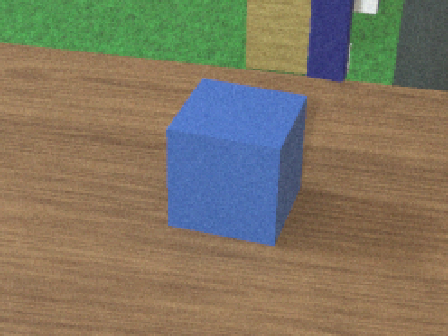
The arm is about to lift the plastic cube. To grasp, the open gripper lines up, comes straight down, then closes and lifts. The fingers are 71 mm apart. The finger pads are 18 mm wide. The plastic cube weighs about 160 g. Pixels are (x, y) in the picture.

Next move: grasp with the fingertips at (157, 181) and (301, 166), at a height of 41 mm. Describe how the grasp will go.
It slips out as the fingers close.
